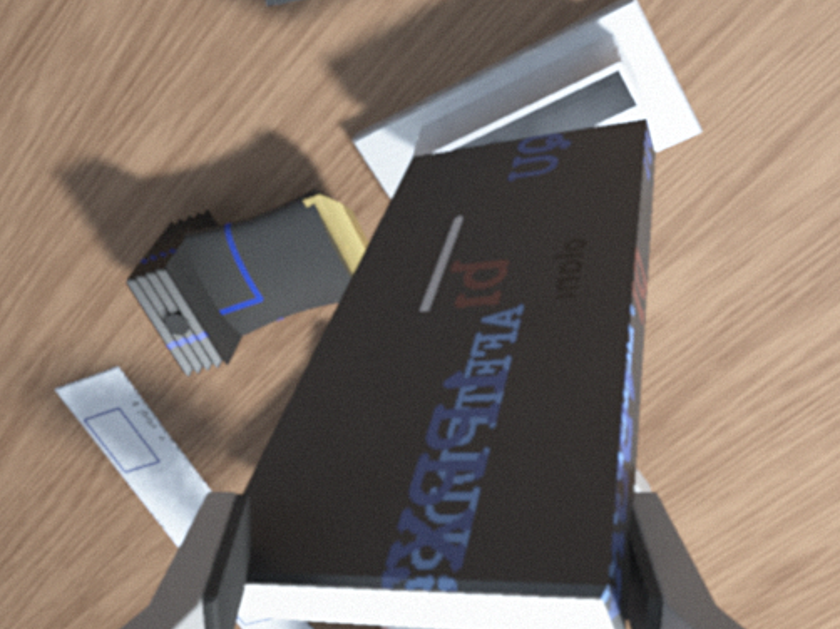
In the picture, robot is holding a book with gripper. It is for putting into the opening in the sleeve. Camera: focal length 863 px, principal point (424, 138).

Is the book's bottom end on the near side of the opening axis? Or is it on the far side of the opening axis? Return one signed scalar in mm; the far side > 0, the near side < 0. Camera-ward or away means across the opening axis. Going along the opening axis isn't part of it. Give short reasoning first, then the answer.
Tip at (529, 151), opening at (522, 137)
Gap along the axis ≈ 19.7 mm
Pushed straight in, it lands at (530, 119)
Its miss has a component of 18.3 px to the near side
Scale that way ≈ 3.46 px/mm
Offset = 18.3 / 3.46 = 5.3 mm
Answer: -5.3
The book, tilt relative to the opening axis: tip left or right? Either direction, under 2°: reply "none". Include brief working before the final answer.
Tip at (529, 151)
50 mm back along its center line: (490, 285)
If it were straight, that would be at (525, 264)
The difference has a component of 34.9 px left
At about 5.23 px/mm, that's 34.9 / 5.23 = 6.7 mm
Its tail end leans asin(6.7 / 50) = 8° that way, so its tip points right
Answer: Right
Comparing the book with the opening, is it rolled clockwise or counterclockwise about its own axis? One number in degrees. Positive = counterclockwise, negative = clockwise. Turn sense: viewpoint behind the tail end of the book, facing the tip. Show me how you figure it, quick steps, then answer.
Across its tip, its midline runs from (421, 168) to (649, 132)
Matched to the opening, that would run from (431, 188) to (640, 109)
So it's rolled about 12° clockwise
Answer: -12
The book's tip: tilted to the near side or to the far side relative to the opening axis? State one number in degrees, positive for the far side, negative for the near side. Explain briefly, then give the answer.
Tip at (529, 151)
50 mm back along its center line: (490, 285)
If it were straight, that would be at (525, 264)
The difference has a component of 25.2 px to the far side
At about 4.38 px/mm, that's 25.2 / 4.38 = 5.8 mm
Its tail end leans asin(5.8 / 50) = 7° that way, so its tip points to the near side
Answer: -7
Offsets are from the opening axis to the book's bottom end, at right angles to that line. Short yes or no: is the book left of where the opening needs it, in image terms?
No
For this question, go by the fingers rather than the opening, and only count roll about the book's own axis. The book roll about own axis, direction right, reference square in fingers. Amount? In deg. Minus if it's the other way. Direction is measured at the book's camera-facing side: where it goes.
-19
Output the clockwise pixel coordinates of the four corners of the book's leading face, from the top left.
(416, 156), (646, 118), (653, 145), (425, 180)
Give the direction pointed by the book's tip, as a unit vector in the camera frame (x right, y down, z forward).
[0.25, -0.51, 0.82]
